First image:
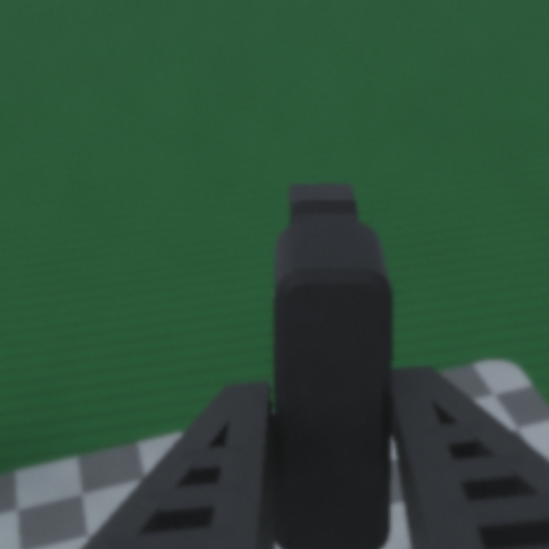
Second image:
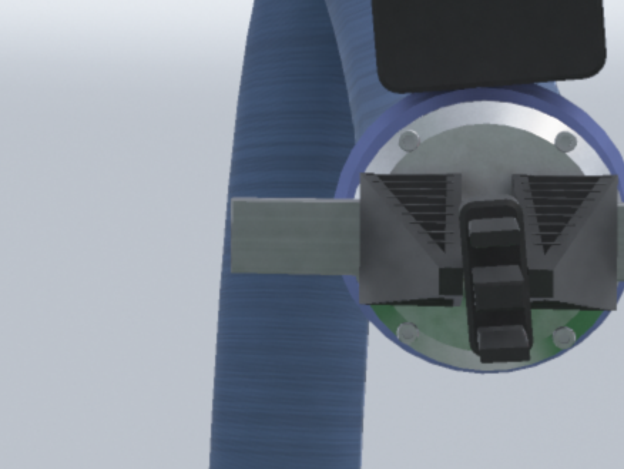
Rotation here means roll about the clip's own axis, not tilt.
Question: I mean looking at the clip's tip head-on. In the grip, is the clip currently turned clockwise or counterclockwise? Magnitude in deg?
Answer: 5° counterclockwise
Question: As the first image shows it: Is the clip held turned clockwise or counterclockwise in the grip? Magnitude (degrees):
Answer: 5° clockwise
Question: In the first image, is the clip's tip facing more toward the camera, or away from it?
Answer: Away
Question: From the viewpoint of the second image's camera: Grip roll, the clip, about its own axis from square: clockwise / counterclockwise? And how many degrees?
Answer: 5° counterclockwise
